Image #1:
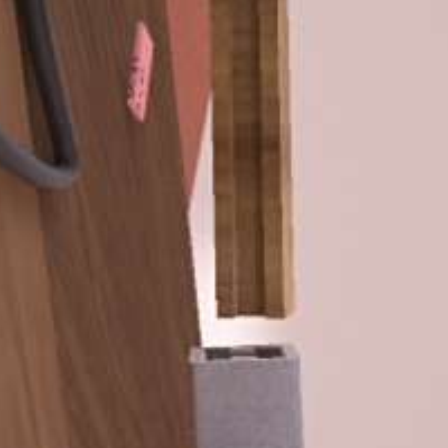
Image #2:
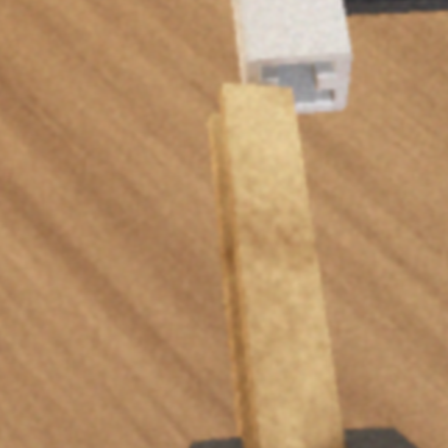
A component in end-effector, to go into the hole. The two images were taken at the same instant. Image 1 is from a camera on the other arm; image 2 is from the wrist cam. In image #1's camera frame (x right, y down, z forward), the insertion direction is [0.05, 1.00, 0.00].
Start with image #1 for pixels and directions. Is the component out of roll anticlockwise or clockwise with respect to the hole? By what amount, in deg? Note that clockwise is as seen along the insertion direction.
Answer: 13° clockwise

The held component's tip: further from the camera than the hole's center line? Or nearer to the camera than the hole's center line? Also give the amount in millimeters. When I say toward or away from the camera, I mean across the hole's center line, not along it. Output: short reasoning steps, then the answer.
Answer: Image #1: tip at (256, 315), hole at (242, 352)
Image #2: tip at (249, 106), hole at (297, 85)
Let g be the gap along the axis, d the offset away from image #1's camera, and s the offset to the right in image #1
s ≈ 1.6 mm
In image #1 it looks 4.1 mm out along the axis: 0.99 g + 0.14 d = 4.1
In image #2 it looks -5.3 mm across the axis (right is positive): -0.99 d + 0.15 s = -5.3
Solving: g = 3.4 mm, d = 5.6 mm
Final answer: 5.6 mm further

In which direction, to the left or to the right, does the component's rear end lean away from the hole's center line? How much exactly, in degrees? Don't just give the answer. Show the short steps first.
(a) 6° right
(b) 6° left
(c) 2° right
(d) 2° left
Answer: Tip at (256, 315)
30 mm back along its center line: (250, 46)
If it were straight, that would be at (243, 46)
The difference has a component of 7.1 px to the right
At about 9.01 px/mm, that's 7.1 / 9.01 = 0.8 mm
Its rear end leans asin(0.8 / 30) = 2° that way, so its tip points to the left
Final answer: c

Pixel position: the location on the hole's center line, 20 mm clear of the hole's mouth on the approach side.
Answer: (233, 164)

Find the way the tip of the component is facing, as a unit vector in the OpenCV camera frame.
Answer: [0.02, 1.00, 0.00]

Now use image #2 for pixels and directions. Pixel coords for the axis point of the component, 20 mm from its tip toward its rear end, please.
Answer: (269, 276)

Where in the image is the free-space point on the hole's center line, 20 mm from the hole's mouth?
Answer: (322, 252)

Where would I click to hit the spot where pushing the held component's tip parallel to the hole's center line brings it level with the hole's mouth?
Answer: (246, 80)

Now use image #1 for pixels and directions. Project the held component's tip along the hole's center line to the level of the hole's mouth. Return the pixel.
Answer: (257, 344)

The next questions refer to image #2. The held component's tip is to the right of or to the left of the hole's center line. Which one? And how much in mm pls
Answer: 5.4 mm left

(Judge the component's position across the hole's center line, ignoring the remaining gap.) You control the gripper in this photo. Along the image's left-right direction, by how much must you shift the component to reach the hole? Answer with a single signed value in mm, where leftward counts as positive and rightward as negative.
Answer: -5.4 mm
